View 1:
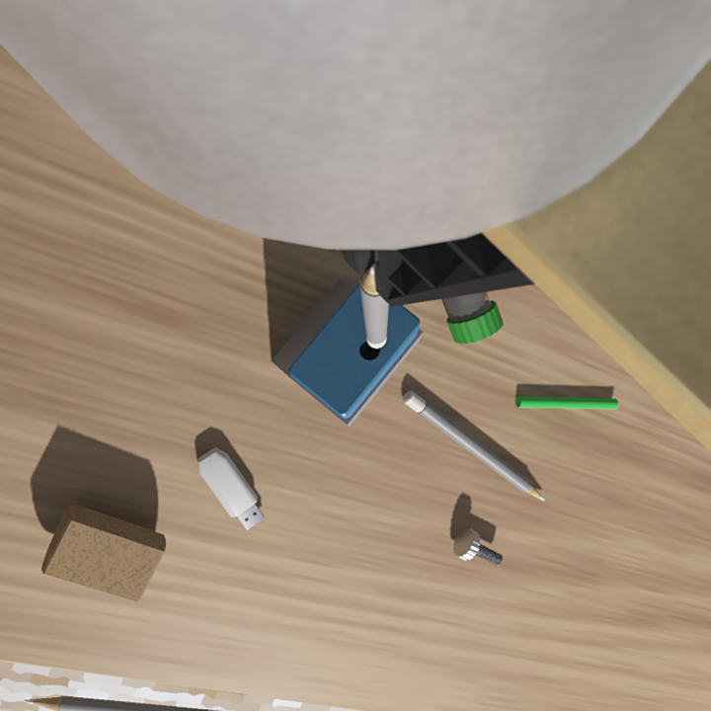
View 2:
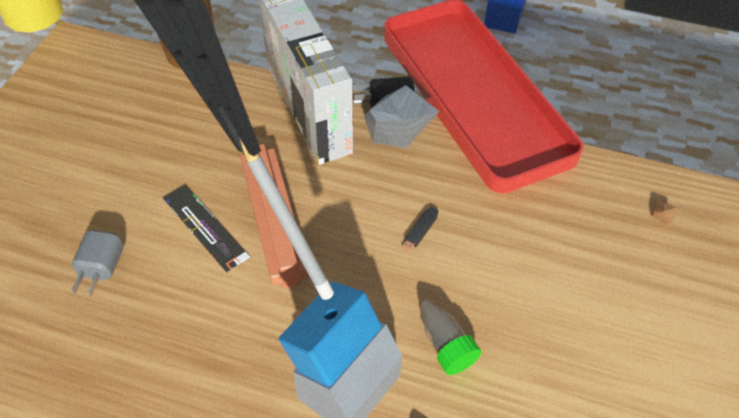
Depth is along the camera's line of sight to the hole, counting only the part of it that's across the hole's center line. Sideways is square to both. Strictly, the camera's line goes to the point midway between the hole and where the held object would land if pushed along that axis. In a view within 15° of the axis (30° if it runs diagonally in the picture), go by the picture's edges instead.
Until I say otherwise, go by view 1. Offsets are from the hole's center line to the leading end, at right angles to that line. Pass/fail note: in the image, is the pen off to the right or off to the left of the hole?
Off to the right
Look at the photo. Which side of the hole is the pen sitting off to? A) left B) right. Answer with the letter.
B
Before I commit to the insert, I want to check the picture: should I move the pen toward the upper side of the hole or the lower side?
Move it toward the lower side in the picture.
